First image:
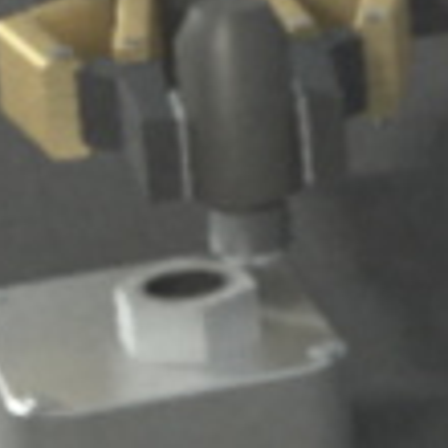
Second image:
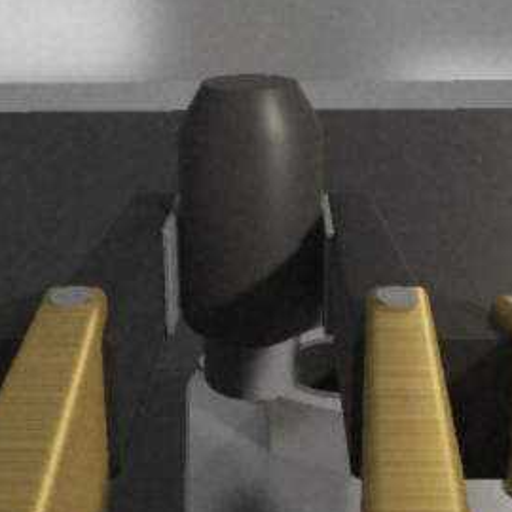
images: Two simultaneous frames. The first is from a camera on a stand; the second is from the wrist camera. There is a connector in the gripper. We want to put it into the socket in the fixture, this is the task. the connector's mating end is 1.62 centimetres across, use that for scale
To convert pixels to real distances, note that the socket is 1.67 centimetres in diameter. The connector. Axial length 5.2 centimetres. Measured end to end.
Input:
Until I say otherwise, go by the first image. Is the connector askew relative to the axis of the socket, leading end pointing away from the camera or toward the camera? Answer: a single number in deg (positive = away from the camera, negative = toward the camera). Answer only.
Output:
0

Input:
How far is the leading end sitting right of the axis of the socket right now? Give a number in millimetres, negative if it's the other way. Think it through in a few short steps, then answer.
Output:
Leading end at [253, 255], socket at [185, 284]
Gap along the axis ≈ 1.3 mm
Pushed straight in, it lands at [253, 261]
Its miss has a component of 70.1 px right
Scale that way ≈ 5.08 px/mm
Offset = 70.1 / 5.08 = 13.8 mm
So: 13.8

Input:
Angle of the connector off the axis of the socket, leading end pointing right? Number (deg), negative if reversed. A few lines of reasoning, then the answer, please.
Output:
Leading end at [253, 255]
50 mm back along its center line: [230, 14]
If it were straight, that would be at [231, 14]
The difference has a component of 1.1 px left
At about 5.11 px/mm, that's 1.1 / 5.11 = 0.2 mm
Its tail end leans asin(0.2 / 50) = 0° that way
So: 0

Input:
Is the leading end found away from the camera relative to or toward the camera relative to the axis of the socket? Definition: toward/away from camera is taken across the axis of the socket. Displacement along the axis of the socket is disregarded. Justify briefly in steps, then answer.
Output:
The first image: leading end at [253, 255], socket at [185, 284]
The second image: leading end at [252, 385], socket at [334, 366]
Let g be the gap along the axis, d the offset away from the first image's camera, and s the offset to the right in the first image
s ≈ 13.8 mm
In the first image it looks 4.2 mm out along the axis: 0.94 g + 0.34 d = 4.2
In the second image it looks -3.6 mm out along the axis: 0.86 g - 0.52 d = -3.6
Solving: g = 1.2 mm, d = 9.0 mm
So: Away

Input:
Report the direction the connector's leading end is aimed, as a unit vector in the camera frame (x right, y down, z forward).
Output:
[0.07, 0.98, 0.20]

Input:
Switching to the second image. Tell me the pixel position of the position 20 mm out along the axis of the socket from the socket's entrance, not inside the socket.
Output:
[335, 262]

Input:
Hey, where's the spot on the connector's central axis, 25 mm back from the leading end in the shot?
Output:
[251, 247]

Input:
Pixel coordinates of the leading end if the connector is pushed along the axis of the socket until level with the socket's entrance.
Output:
[252, 392]
